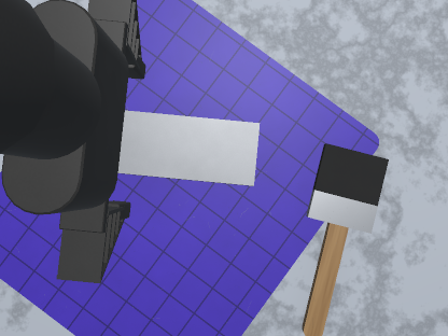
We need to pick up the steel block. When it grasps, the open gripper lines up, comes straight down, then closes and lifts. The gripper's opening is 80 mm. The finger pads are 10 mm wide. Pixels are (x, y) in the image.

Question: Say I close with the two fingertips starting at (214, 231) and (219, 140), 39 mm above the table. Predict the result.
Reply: A finger hits the steel block on the way in.
